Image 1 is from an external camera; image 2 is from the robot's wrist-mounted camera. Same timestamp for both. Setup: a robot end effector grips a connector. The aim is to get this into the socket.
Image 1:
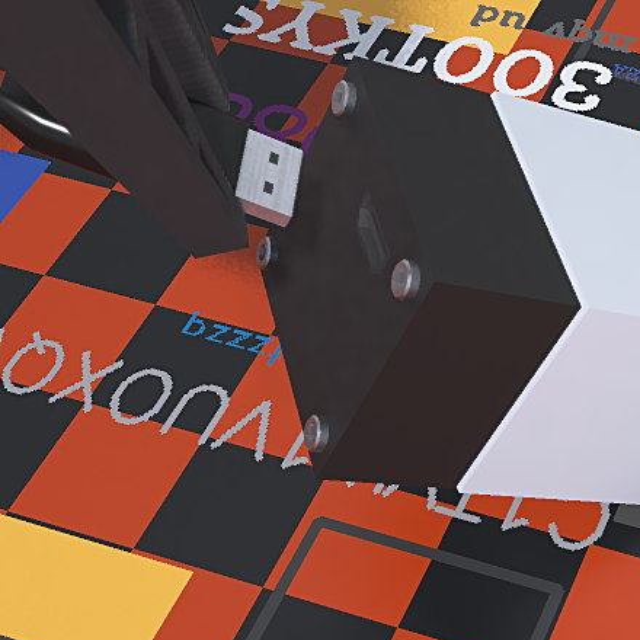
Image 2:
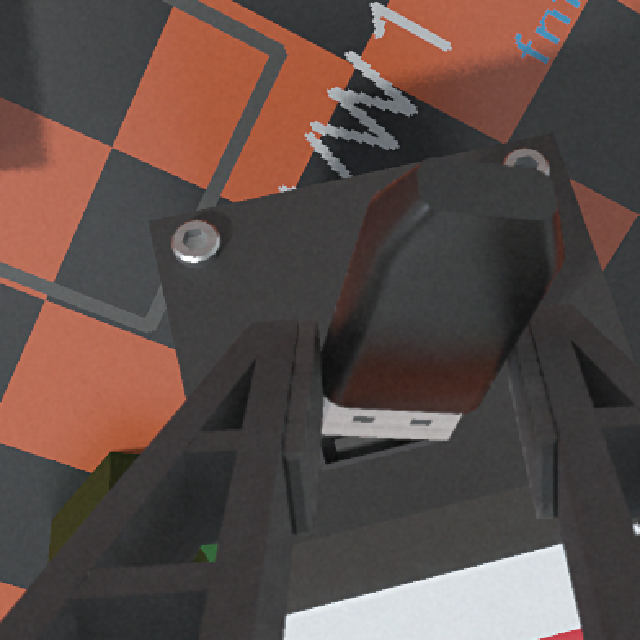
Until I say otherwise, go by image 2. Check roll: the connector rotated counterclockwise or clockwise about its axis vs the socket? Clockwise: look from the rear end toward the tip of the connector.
clockwise
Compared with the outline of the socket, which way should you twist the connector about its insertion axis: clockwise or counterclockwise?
Twist it counterclockwise.
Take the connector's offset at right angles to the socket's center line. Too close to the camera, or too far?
Too close.
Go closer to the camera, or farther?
Farther.
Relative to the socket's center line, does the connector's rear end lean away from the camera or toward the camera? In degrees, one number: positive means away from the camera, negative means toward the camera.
0.7
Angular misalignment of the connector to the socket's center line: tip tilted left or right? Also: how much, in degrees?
14.8 degrees left
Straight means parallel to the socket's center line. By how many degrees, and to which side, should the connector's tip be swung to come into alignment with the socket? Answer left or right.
14.8 degrees, right
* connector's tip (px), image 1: [293, 192]
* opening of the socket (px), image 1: [371, 235]
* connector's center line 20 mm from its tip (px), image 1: [160, 141]
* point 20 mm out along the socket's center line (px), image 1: [251, 212]
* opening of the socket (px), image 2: [379, 431]
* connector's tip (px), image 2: [383, 419]
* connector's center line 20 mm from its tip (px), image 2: [425, 326]
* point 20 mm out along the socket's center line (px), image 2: [369, 355]
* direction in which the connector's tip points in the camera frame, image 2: [-0.27, 0.40, 0.88]
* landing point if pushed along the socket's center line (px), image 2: [389, 473]
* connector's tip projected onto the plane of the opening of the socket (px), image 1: [385, 211]
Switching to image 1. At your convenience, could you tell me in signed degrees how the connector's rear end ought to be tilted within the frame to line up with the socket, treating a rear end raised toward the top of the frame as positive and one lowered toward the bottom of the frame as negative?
-10.0°
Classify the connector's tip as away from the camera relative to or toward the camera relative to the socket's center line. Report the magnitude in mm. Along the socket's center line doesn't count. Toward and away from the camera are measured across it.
3.6 mm toward
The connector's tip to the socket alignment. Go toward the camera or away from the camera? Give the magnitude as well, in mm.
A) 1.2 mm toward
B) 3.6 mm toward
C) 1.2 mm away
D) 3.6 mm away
D
